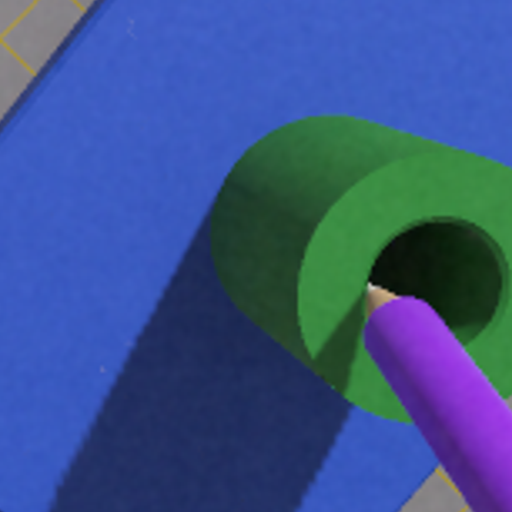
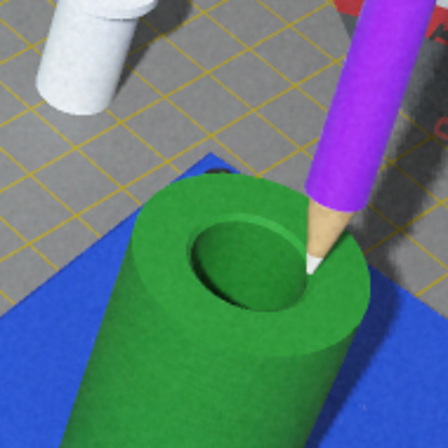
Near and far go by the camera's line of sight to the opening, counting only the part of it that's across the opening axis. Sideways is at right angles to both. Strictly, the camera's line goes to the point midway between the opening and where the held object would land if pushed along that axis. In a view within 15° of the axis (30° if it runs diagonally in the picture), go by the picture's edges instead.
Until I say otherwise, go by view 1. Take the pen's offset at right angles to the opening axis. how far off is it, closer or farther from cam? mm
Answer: closer, 6.0 mm
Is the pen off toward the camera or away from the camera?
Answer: toward the camera
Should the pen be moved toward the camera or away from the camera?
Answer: away from the camera
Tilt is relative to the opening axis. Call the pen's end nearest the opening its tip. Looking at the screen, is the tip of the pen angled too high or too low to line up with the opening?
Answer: Too high
